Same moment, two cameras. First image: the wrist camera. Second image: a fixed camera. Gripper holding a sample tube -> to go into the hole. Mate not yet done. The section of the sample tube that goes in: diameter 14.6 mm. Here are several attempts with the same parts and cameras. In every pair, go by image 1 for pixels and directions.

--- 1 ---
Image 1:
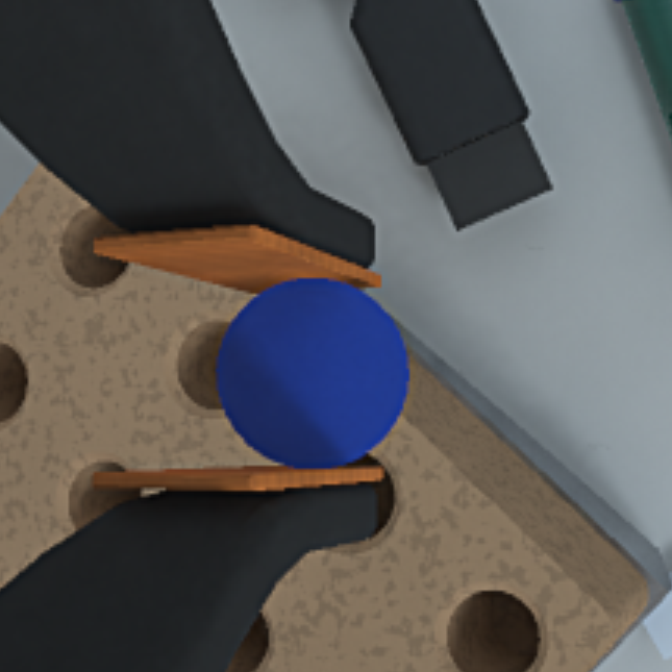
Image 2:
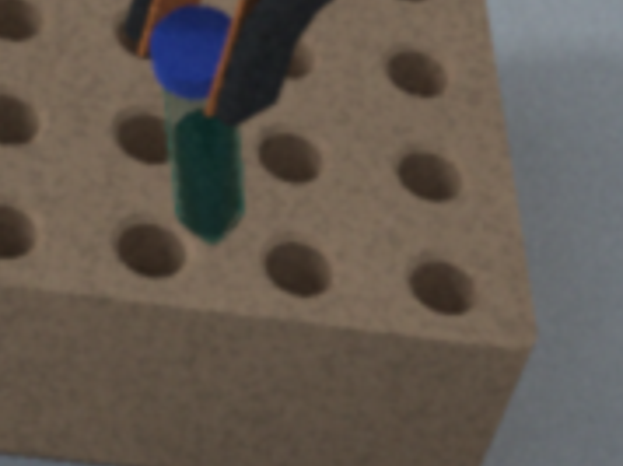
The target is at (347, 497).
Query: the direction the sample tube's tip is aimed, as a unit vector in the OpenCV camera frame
[0.06, -0.04, 1.00]

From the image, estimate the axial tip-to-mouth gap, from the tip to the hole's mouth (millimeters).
22.0 mm

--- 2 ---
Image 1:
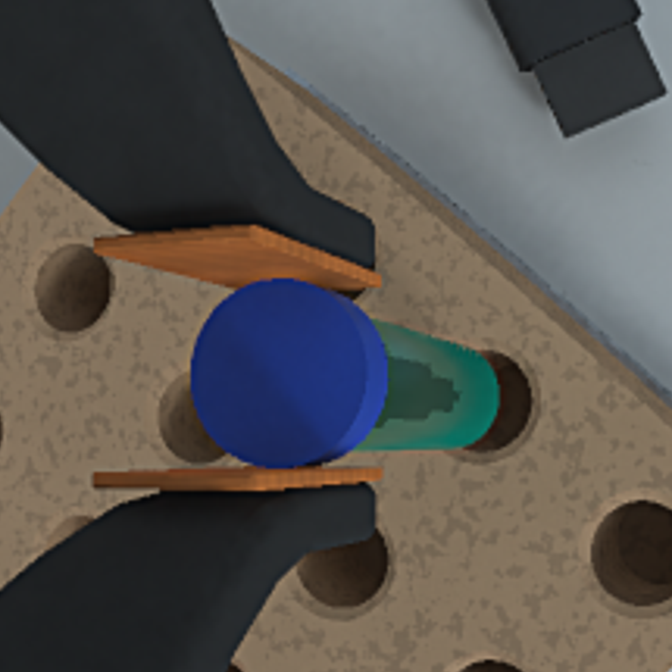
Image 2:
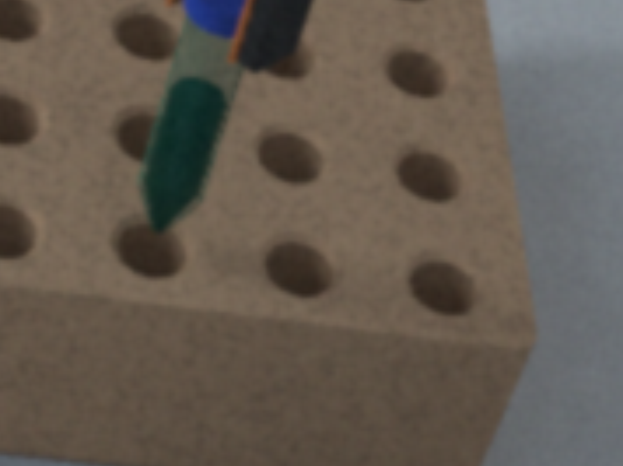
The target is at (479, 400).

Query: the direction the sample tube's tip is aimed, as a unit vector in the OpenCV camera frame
[0.38, -0.01, 0.93]

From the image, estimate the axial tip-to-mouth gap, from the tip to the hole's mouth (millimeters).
5.7 mm
